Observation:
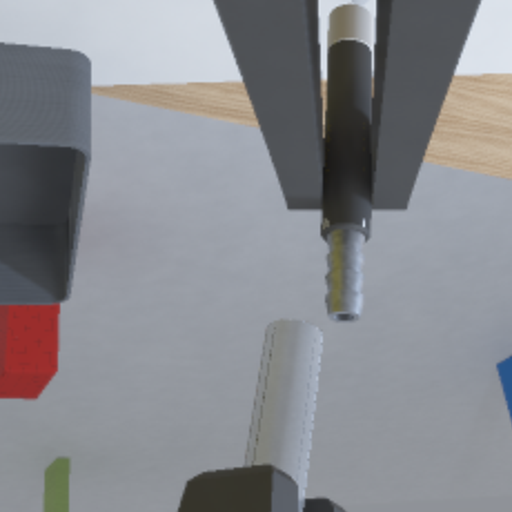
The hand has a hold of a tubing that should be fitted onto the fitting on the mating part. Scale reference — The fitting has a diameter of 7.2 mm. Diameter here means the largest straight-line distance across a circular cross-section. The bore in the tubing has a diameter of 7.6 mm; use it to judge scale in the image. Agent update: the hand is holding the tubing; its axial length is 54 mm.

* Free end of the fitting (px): (344, 317)
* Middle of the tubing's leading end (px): (294, 332)
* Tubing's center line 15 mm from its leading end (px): (283, 412)
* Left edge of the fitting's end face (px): (328, 316)
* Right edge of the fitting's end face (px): (360, 317)
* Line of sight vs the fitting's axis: 68.6 deg
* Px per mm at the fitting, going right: 5.7
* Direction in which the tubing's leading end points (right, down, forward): [0.09, -0.77, 0.63]
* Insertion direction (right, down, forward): [0.02, -0.85, 0.53]
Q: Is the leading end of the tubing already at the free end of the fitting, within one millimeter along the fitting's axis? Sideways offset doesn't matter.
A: Yes
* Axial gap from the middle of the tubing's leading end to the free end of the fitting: 0.001 m
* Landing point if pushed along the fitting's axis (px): (295, 327)
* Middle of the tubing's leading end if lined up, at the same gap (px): (344, 321)
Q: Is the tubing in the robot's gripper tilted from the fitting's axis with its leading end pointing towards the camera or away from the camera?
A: Away
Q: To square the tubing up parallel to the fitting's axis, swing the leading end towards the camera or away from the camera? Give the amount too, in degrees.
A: 6.9 deg towards
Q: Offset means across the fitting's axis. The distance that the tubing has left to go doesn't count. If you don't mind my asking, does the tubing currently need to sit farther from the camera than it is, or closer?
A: closer
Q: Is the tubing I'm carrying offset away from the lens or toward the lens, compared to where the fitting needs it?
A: It's offset away from the lens.
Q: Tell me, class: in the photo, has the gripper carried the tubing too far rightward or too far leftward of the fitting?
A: It has carried it too far leftward.
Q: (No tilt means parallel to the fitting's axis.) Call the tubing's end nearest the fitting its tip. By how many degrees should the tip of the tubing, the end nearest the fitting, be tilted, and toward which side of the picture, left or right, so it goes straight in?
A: 4.2° to the left
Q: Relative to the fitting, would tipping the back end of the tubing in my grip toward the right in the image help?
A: Yes
